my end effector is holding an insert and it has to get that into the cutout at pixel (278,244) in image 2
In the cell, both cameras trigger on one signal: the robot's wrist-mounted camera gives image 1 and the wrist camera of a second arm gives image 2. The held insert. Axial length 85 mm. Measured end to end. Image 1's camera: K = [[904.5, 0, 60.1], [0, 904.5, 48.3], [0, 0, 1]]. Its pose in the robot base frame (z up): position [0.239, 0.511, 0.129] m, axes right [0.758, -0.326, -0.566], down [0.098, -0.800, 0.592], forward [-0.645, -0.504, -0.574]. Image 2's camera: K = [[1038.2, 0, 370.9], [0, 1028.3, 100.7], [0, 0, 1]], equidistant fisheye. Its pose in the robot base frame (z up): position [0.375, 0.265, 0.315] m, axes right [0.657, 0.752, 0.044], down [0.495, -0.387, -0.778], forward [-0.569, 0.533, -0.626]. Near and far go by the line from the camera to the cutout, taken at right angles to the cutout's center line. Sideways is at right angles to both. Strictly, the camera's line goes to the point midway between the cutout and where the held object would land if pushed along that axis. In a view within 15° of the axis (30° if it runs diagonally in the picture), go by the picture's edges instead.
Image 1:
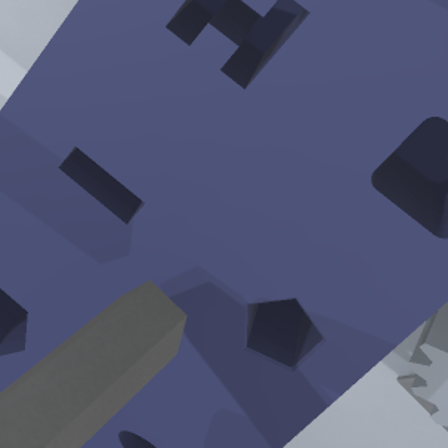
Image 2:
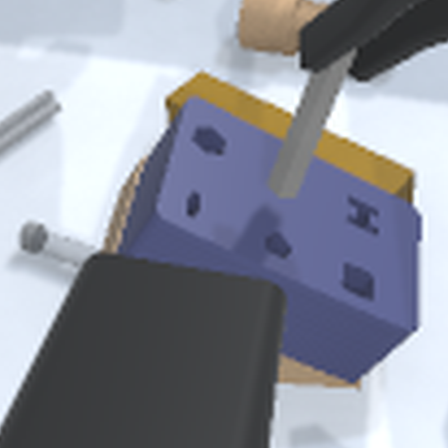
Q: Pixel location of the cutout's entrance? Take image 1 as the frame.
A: [280, 332]
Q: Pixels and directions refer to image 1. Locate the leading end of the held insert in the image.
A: [153, 317]
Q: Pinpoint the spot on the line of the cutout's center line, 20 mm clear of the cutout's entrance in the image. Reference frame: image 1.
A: [260, 421]
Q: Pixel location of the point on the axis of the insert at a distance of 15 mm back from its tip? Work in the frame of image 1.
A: [88, 374]
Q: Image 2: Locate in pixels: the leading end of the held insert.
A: [281, 189]
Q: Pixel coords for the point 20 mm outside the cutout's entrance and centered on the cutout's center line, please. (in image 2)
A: [308, 210]
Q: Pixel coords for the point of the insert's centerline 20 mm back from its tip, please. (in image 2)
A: [301, 140]
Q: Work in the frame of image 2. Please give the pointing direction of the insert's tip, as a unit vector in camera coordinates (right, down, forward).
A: [-0.36, 0.84, 0.40]
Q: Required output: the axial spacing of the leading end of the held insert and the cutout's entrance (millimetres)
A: 9 mm
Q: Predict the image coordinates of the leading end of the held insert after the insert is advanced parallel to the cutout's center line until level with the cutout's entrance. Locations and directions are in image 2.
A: [268, 204]
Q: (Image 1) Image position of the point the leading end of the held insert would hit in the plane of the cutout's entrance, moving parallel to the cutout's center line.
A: [169, 285]
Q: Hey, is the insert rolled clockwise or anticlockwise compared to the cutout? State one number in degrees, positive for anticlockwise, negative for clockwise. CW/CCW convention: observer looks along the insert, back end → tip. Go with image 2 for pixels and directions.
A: 23
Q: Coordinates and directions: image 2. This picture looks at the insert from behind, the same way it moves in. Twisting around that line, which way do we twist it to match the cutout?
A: Clockwise.
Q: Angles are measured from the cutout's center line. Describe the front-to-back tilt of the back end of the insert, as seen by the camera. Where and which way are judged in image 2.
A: Leaning away from the camera
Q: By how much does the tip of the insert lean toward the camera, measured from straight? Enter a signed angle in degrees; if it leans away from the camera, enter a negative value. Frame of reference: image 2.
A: 8°
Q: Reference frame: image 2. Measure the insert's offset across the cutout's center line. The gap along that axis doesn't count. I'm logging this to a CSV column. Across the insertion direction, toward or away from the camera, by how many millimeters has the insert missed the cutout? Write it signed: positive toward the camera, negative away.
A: -12
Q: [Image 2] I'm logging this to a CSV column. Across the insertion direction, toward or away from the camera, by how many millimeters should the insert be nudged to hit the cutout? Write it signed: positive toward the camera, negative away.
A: 12
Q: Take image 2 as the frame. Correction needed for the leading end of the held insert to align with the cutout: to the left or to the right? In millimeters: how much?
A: Right, 11 mm
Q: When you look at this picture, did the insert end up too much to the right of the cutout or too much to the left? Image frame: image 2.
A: left
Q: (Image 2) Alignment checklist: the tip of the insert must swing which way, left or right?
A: left
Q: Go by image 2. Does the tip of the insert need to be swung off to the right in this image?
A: No.
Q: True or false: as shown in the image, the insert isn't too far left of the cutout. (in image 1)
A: False
